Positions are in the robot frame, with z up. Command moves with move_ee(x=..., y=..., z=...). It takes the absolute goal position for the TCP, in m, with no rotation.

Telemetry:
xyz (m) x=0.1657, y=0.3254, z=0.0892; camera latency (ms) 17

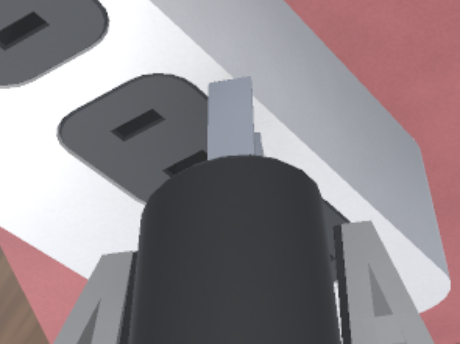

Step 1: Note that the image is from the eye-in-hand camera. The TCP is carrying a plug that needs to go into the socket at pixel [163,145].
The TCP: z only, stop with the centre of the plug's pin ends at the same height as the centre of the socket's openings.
move_ee(x=0.1657, y=0.3254, z=0.0889)
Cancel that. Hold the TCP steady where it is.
move_ee(x=0.1657, y=0.3254, z=0.0892)
